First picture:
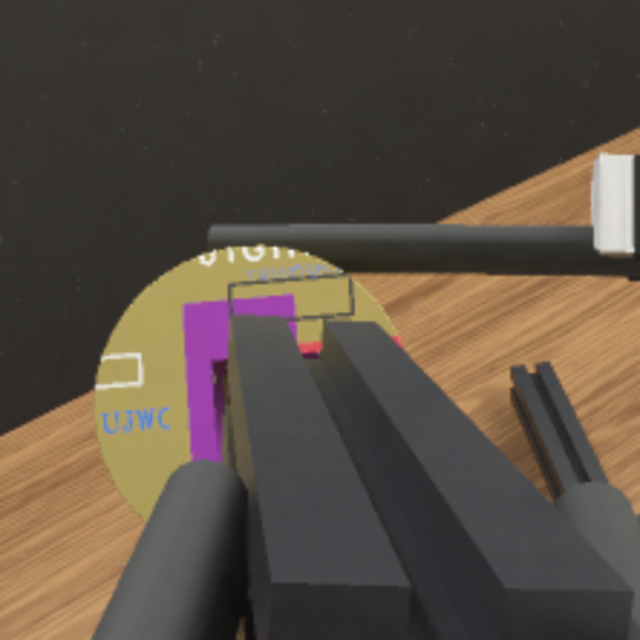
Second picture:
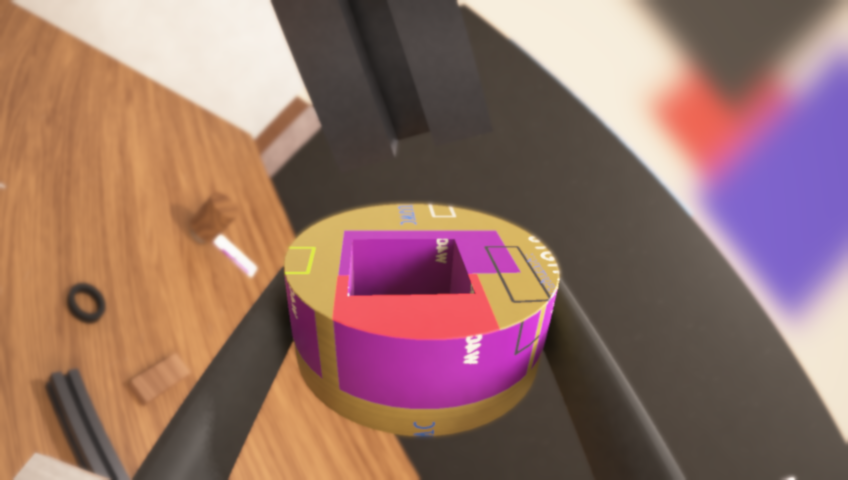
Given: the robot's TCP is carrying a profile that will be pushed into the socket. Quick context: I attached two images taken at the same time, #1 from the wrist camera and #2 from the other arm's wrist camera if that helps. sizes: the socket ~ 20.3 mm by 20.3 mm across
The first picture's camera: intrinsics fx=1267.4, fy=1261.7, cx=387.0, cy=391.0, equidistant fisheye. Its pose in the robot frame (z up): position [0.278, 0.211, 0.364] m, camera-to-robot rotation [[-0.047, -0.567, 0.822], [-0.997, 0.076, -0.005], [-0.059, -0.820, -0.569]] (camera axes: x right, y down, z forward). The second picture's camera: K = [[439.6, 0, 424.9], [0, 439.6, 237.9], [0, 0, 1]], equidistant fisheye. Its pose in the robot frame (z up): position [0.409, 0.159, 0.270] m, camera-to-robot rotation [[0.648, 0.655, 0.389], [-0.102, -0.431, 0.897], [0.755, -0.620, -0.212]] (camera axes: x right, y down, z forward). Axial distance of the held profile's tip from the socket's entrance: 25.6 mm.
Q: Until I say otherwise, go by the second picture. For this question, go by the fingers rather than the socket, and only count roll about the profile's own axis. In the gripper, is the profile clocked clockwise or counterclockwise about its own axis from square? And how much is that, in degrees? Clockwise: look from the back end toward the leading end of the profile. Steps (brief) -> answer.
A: Across its leading end, its midline runs from [353, 143] to [484, 106]
Square in the fingers, that would run from [352, 144] to [484, 106]
So it's rolled about 2° clockwise
Final answer: 2° clockwise

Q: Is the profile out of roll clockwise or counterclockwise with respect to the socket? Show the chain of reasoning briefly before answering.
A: Across its leading end, its midline runs from [353, 143] to [484, 106]
Matched to the socket, that would run from [352, 146] to [482, 103]
So it's rolled about 8° clockwise
Final answer: Clockwise

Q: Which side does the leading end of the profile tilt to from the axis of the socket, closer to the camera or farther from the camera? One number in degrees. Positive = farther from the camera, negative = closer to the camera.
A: 9

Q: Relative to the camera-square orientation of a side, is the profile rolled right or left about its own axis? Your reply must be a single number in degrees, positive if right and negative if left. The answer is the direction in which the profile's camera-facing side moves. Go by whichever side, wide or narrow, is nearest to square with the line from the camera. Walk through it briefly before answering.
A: Across its leading end, its midline runs from [353, 143] to [484, 106]
Square to the camera, that would run from [352, 146] to [482, 104]
So it's rolled about 8° left
Final answer: -8

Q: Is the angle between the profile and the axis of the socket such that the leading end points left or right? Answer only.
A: Right

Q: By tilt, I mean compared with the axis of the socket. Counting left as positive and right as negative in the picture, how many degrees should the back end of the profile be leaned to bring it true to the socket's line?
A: -20°

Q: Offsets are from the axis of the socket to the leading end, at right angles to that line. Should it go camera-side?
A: No.

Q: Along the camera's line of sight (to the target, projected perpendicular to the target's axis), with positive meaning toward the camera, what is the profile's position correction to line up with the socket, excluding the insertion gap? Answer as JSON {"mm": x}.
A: {"mm": -5.0}
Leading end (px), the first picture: [298, 389]
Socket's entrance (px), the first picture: [279, 418]
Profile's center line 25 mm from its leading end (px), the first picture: [314, 430]
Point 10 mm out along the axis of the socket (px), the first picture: [273, 409]
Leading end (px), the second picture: [417, 124]
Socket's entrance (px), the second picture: [407, 263]
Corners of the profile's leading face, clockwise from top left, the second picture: [362, 120], [477, 88], [493, 131], [341, 173]
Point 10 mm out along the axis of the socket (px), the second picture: [409, 211]
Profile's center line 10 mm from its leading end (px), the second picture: [395, 60]
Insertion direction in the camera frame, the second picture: [-0.05, 0.90, 0.43]
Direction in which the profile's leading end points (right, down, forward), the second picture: [0.29, 0.79, 0.55]
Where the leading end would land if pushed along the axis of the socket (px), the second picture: [410, 278]
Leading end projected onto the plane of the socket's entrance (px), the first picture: [311, 414]

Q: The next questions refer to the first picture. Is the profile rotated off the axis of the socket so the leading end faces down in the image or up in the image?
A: Up
